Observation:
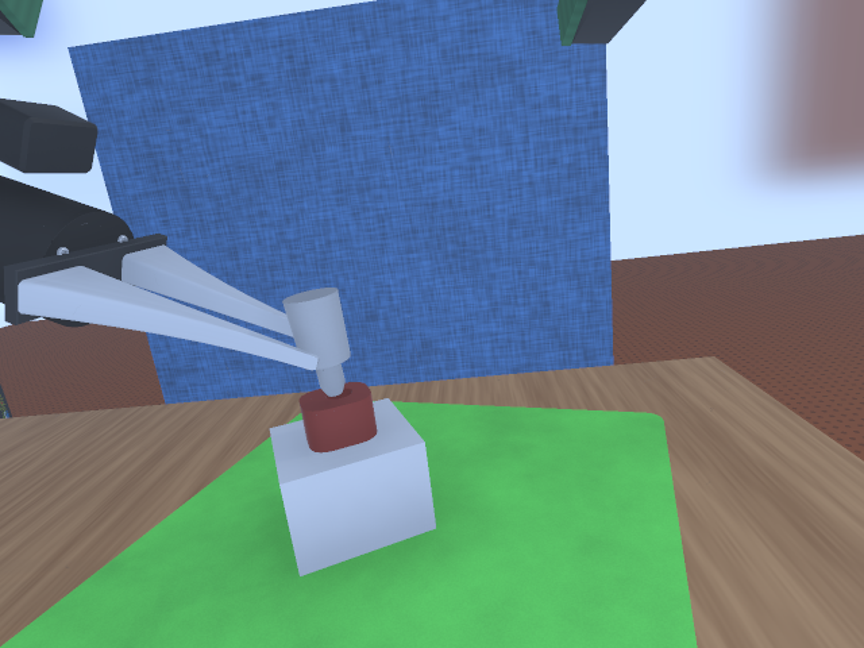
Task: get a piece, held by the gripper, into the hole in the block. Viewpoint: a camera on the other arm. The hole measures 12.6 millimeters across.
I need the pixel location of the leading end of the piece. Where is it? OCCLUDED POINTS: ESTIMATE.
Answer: (335, 393)

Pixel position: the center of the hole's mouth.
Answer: (338, 393)

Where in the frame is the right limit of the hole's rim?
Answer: (351, 390)

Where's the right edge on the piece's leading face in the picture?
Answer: (342, 391)

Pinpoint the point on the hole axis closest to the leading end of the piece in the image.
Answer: (337, 384)

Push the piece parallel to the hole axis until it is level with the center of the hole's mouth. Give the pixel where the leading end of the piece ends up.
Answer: (336, 401)

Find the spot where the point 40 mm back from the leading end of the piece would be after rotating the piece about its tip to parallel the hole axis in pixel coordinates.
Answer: (320, 308)

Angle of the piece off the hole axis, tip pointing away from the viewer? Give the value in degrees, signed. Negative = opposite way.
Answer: 0

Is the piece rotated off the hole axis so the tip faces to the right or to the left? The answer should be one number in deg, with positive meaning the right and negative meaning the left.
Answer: 4

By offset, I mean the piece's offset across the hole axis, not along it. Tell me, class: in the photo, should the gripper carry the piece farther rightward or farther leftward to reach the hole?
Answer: It should carry it farther rightward.

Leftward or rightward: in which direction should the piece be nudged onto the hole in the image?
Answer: Rightward

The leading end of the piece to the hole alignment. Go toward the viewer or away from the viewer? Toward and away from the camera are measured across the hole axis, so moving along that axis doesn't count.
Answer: Away

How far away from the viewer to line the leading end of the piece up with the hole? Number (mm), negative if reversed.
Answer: 10.2
